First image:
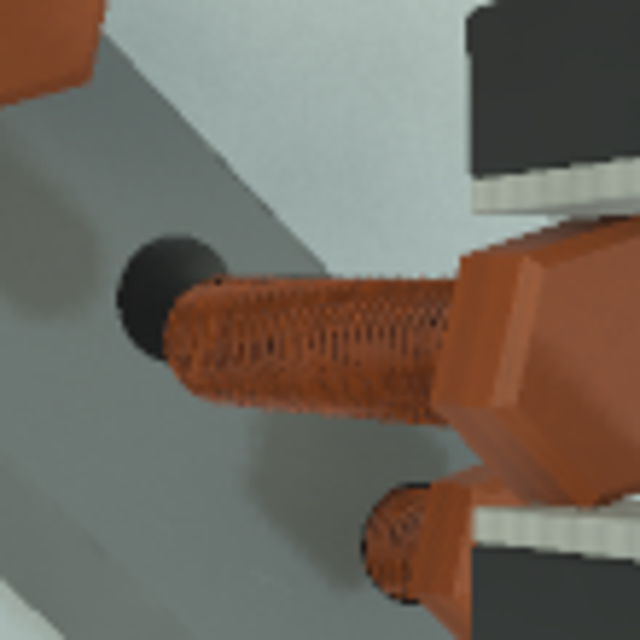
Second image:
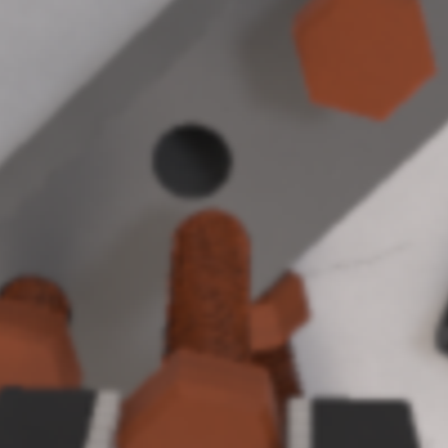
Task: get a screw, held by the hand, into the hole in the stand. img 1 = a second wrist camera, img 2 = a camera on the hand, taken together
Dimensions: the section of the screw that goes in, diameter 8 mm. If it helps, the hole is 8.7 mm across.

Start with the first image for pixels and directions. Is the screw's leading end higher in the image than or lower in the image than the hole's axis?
Lower

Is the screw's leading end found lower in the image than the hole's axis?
Yes

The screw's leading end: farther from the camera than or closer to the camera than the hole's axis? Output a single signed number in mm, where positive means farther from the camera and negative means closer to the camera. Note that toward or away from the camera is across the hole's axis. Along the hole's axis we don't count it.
-3.4

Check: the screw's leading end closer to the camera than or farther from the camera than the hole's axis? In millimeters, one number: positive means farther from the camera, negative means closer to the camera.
-3.4

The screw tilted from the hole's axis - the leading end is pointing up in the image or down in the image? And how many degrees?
Up, 2°

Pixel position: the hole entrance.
(177, 299)

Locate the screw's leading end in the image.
(221, 340)

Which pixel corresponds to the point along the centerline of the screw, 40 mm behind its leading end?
(565, 359)

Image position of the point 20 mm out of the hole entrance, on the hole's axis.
(308, 291)

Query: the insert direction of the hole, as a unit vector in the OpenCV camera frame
[-0.48, 0.01, 0.88]

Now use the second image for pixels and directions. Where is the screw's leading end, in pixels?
(211, 243)

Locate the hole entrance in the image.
(192, 161)

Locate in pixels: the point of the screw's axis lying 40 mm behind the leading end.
(203, 432)

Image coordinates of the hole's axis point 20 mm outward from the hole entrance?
(179, 232)

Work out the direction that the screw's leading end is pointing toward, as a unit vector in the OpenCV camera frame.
[-0.04, -0.31, 0.95]

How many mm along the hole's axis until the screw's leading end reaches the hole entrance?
14.5 mm

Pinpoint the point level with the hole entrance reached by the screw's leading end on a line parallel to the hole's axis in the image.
(218, 191)

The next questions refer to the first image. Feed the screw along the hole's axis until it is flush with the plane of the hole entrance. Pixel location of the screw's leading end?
(131, 342)
